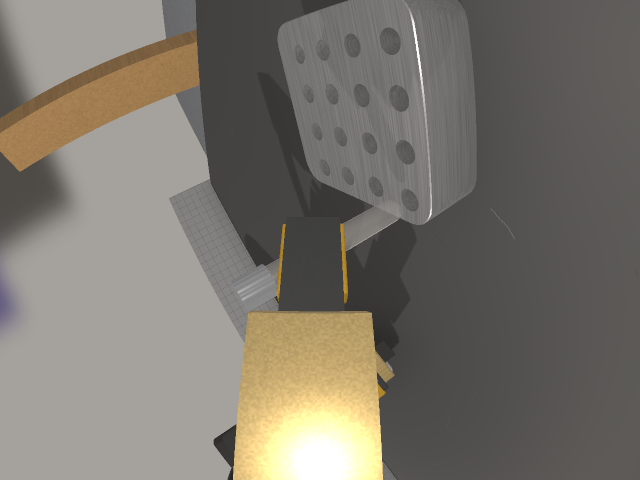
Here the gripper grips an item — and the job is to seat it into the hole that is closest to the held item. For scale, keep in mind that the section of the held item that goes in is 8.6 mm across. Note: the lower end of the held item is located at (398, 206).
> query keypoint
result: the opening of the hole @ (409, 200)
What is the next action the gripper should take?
It's lined up and straight, so slide it straight in.
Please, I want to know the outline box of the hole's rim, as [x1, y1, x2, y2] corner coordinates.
[400, 189, 418, 211]
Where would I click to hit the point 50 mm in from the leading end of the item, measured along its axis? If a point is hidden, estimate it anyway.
(280, 273)
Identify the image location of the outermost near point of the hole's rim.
(416, 196)
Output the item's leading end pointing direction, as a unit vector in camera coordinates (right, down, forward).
[0.82, -0.45, 0.36]
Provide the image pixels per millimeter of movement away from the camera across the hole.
1.6
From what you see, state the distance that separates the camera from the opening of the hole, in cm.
12.5 cm
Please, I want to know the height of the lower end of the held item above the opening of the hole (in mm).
6.1 mm
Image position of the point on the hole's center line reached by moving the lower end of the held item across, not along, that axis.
(398, 206)
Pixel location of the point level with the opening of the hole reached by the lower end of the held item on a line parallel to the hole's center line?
(409, 199)
